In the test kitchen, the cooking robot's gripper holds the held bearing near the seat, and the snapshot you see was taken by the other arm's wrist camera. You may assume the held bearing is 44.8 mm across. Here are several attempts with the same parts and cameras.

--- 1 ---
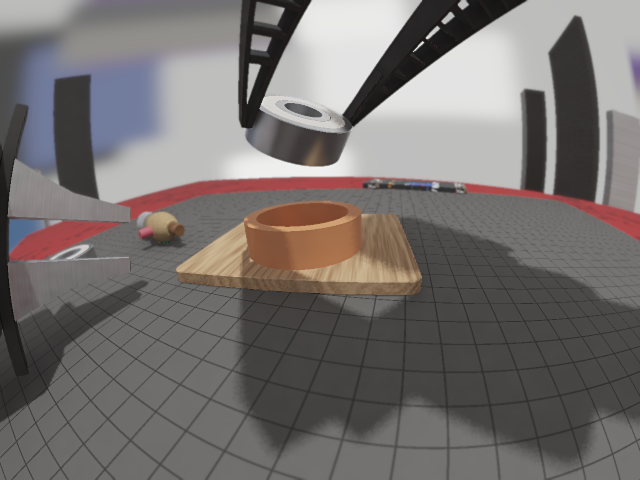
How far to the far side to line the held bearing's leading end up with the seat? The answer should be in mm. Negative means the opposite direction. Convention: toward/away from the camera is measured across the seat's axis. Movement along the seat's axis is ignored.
4

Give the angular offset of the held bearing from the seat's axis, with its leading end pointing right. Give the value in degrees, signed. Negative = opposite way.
-19

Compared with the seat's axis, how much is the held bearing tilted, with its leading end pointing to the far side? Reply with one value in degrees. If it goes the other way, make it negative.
27

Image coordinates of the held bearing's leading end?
[293, 141]

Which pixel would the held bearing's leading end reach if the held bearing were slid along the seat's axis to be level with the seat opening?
[299, 214]

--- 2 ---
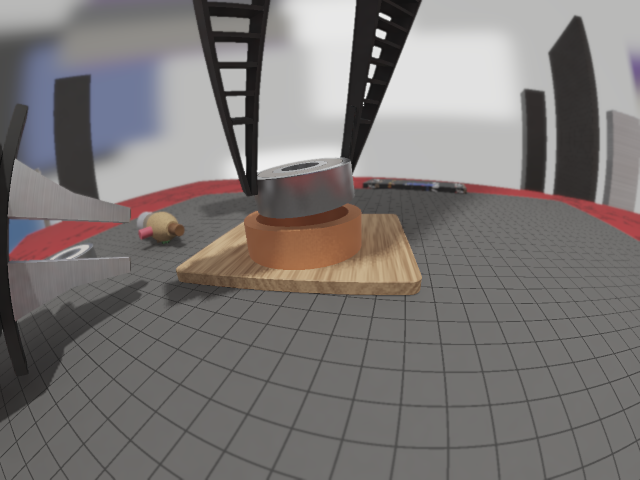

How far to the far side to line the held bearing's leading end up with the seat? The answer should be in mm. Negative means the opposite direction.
7

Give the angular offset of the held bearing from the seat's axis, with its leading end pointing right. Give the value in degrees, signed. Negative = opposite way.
5

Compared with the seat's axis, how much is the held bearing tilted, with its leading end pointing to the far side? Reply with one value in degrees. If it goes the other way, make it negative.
5

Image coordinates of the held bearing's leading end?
[305, 199]

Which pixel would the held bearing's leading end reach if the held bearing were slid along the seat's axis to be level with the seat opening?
[307, 216]

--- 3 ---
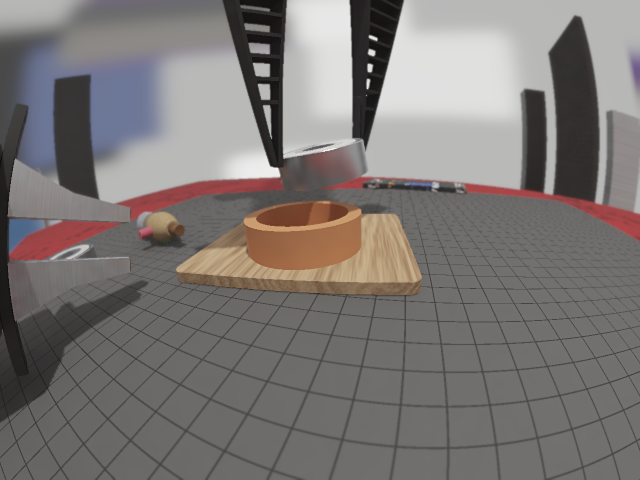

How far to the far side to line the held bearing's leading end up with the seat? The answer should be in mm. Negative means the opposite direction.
-10

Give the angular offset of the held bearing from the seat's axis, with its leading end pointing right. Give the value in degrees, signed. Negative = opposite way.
9

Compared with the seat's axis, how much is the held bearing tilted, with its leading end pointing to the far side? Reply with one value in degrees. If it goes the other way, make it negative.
6

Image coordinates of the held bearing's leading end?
[325, 176]

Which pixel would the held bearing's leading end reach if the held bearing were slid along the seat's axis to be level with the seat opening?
[327, 206]

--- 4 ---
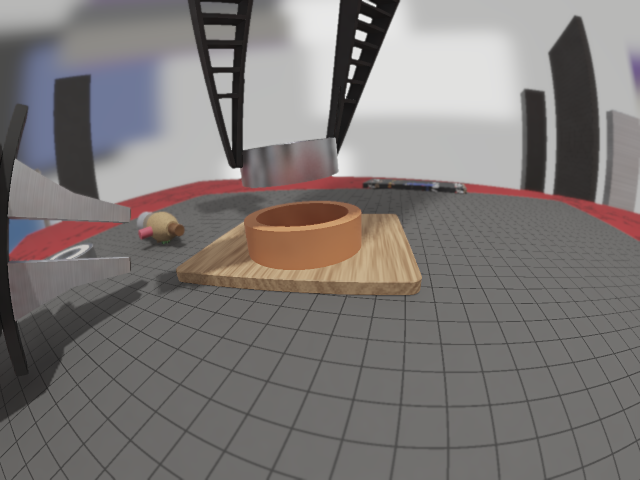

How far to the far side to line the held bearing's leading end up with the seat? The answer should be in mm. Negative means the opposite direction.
3

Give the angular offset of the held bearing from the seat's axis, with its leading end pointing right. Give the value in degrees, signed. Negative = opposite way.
3

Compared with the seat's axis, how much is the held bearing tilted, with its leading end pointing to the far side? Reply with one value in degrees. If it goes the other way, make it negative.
3

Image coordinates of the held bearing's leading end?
[290, 176]

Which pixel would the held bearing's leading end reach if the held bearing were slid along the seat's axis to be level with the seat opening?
[294, 215]

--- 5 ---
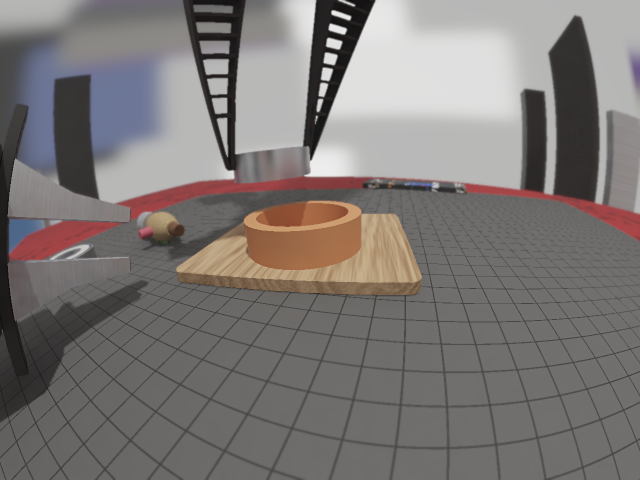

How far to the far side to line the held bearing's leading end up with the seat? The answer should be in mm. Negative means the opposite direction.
-28

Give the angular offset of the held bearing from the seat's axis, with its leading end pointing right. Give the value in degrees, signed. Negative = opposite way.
0

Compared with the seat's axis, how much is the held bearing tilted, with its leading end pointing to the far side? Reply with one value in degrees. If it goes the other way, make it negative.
0

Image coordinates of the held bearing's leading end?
[272, 176]

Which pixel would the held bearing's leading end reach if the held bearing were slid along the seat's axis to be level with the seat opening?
[275, 204]

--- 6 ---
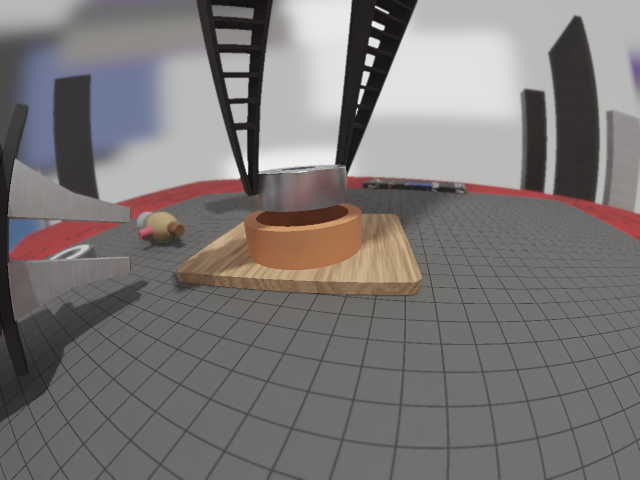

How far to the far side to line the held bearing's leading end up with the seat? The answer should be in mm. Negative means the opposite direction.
0

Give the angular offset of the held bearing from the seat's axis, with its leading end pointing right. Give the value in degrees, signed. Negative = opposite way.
0

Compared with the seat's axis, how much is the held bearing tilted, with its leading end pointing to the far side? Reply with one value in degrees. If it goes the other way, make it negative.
0

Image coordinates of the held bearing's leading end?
[301, 200]

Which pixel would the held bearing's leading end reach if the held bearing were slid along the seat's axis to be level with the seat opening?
[302, 212]

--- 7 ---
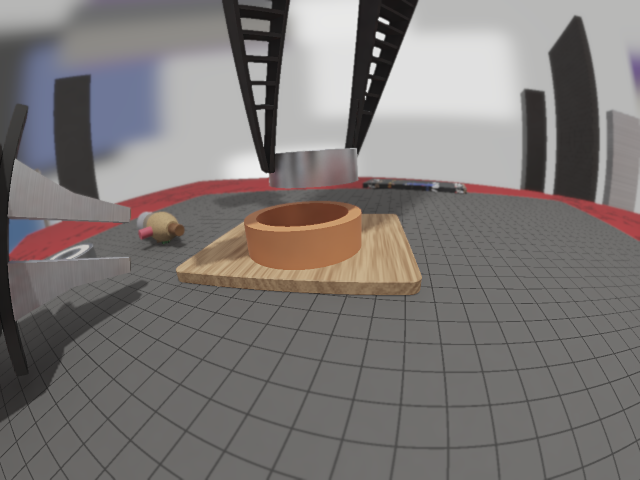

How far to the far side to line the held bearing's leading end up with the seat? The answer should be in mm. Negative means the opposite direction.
-7

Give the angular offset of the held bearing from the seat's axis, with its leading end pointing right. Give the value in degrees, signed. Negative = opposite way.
0

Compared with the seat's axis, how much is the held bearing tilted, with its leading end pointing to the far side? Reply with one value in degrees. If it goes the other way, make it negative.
0

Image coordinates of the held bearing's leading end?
[313, 181]

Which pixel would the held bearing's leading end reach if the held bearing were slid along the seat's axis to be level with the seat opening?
[315, 208]

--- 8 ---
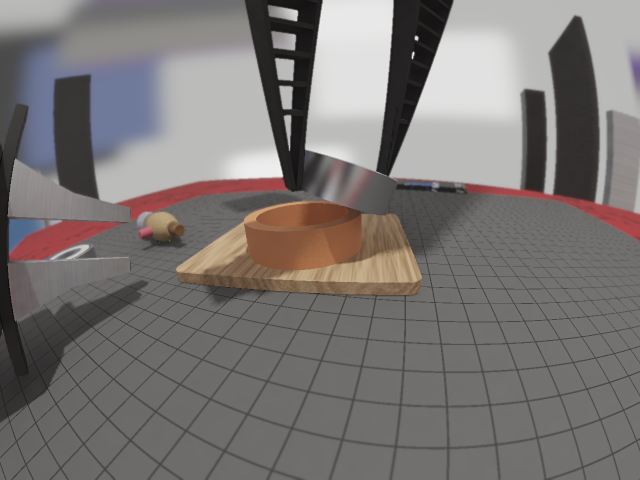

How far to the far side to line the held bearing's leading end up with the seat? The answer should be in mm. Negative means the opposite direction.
9

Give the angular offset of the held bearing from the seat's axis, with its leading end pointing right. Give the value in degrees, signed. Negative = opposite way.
-21

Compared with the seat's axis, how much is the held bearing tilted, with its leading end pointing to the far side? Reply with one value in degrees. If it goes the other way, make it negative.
-2

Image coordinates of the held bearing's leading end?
[339, 197]

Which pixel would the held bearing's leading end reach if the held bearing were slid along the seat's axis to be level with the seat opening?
[339, 215]
